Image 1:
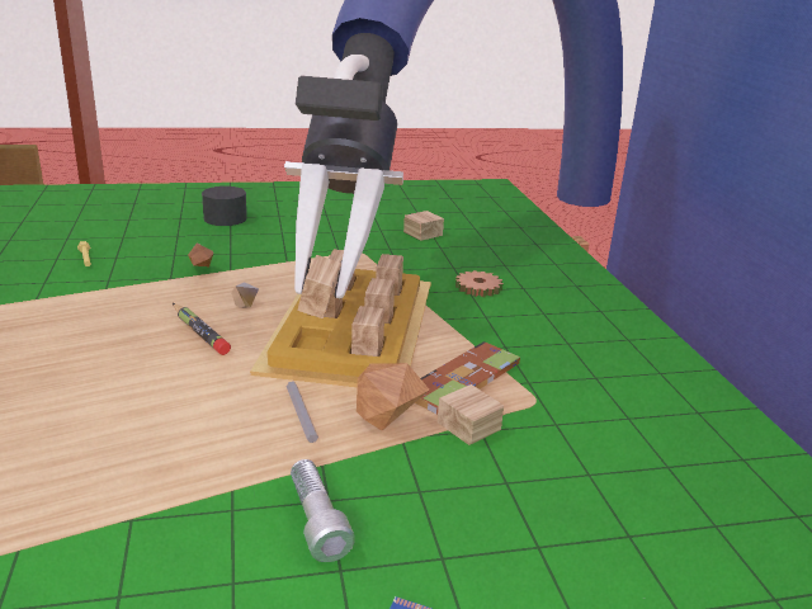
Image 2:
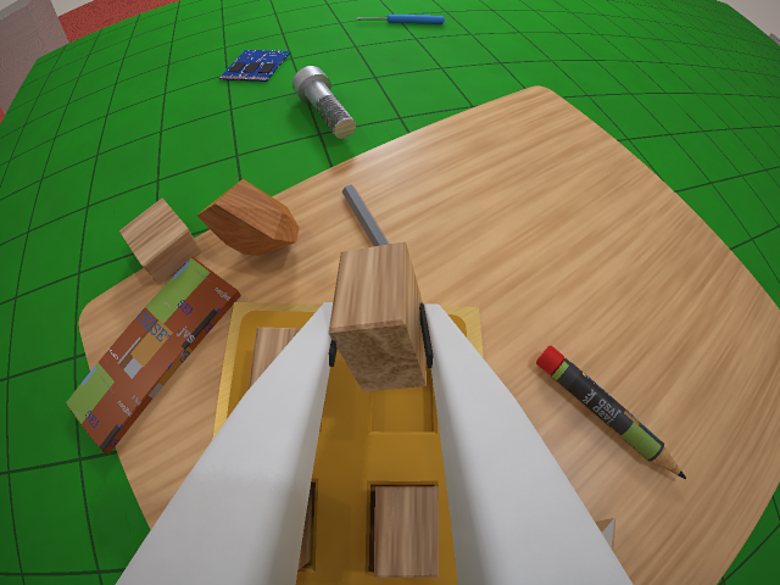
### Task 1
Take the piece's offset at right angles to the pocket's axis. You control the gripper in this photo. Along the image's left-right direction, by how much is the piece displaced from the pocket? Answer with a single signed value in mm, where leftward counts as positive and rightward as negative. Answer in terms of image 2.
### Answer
+5 mm
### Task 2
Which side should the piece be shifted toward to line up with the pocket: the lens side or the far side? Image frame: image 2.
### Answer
the lens side
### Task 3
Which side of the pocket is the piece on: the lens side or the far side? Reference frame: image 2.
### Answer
the far side
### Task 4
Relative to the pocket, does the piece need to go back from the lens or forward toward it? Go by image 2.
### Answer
Forward toward the lens, 4 mm.
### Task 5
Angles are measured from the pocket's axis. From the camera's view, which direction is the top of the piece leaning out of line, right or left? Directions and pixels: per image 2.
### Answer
Left
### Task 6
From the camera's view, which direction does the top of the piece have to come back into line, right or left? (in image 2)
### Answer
Right
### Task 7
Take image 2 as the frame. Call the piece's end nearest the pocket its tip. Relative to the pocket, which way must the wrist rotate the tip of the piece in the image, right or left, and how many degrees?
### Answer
Left, 17 degrees
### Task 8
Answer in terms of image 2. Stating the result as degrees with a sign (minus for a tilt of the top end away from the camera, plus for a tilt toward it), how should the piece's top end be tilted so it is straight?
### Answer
+11°
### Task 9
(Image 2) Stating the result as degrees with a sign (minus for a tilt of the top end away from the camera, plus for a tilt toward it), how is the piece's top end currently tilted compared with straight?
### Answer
-11°
